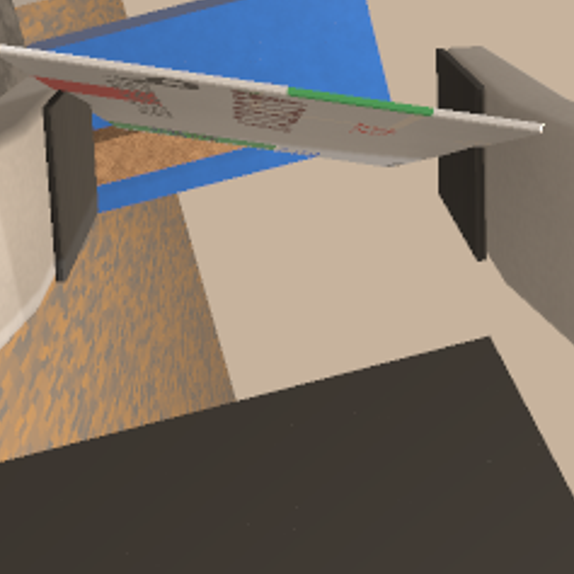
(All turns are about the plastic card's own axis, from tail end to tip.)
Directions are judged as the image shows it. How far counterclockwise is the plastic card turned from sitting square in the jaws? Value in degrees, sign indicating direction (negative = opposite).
-11
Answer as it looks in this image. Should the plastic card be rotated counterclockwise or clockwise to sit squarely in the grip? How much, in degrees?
counterclockwise, 11 degrees
